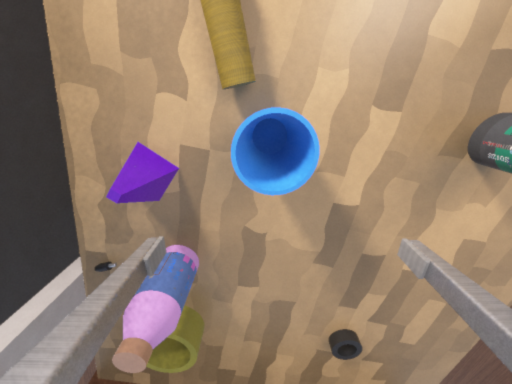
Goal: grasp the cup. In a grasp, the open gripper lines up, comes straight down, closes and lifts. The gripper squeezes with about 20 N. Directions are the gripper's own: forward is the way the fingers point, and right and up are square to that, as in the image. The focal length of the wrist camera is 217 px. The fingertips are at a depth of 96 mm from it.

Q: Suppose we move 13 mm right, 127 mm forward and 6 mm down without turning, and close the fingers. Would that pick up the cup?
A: No.
